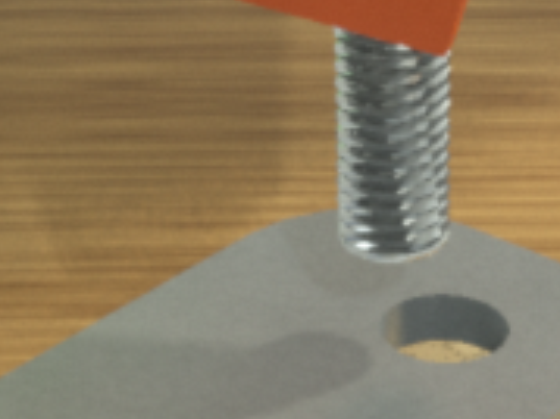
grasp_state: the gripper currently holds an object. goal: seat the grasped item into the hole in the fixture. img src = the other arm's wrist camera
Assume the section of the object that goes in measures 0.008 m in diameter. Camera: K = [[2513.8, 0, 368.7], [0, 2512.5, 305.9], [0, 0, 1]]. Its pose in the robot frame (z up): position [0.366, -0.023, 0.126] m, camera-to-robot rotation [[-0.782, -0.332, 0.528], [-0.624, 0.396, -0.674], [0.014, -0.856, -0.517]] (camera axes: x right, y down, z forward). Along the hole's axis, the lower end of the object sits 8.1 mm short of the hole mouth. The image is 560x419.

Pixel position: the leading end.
[393, 236]

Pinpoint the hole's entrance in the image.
[444, 327]

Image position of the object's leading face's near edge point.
[392, 264]

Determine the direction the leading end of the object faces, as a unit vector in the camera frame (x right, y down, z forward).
[0.01, 0.84, 0.54]

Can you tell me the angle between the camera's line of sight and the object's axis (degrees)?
59 degrees

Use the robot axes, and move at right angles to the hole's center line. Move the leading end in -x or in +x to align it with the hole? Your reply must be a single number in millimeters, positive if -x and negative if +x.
+2.4

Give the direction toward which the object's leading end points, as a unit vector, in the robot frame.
[-0.01, -0.03, -1.00]

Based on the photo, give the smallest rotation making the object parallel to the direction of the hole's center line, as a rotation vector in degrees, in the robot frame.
[2, 0, 0]

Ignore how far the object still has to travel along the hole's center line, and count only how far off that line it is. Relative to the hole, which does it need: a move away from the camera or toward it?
away

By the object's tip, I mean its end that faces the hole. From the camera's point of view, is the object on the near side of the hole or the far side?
The near side.

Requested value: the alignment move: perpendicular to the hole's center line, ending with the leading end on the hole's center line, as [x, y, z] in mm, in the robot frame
[-2.4, -3.1, 0.0]

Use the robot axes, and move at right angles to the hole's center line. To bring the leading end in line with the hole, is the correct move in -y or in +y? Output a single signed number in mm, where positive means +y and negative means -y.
-3.1

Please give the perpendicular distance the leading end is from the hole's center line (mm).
3.9 mm

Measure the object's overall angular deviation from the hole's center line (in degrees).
2 degrees
